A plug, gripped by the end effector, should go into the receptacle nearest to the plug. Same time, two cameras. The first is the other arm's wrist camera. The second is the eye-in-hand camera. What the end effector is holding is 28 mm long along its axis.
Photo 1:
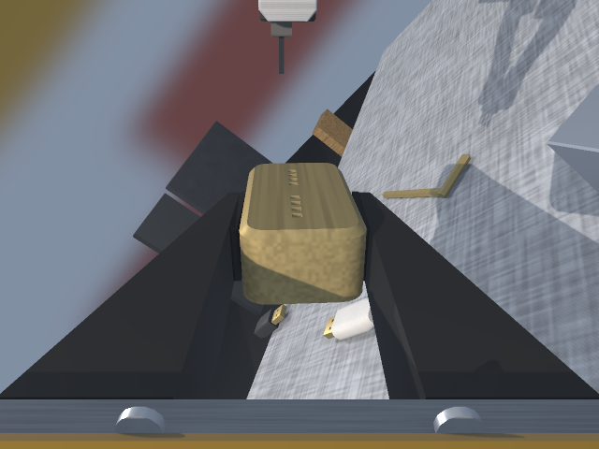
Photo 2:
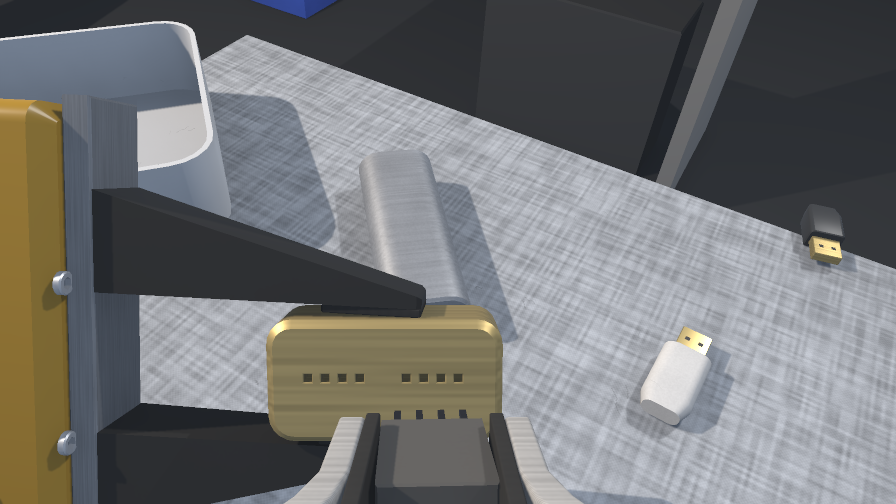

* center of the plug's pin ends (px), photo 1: [281, 72]
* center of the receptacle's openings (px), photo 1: [292, 177]
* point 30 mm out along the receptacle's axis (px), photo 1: [291, 53]
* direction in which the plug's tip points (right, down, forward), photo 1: [-0.01, 0.93, 0.37]
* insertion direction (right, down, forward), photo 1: [0.00, 0.91, 0.41]
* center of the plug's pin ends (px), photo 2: [430, 413]
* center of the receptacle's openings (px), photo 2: [432, 378]
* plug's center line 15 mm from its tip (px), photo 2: [433, 454]
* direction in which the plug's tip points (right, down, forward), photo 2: [-0.04, -0.15, 0.99]
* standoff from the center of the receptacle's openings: 25.7 mm
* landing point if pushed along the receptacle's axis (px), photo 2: [431, 366]
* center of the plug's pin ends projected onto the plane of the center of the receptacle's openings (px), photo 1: [283, 177]
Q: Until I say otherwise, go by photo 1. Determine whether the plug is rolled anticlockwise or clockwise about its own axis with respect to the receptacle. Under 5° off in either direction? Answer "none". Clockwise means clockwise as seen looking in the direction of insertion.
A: none
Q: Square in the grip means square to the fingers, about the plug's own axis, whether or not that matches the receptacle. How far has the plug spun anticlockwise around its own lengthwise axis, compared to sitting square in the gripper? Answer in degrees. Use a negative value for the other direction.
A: 0.0
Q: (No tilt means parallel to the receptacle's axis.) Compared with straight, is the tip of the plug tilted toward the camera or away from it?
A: The tip is tilted 2.5° toward the camera.
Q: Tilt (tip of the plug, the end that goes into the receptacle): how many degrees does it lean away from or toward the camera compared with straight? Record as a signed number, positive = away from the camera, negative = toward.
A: -2.5°
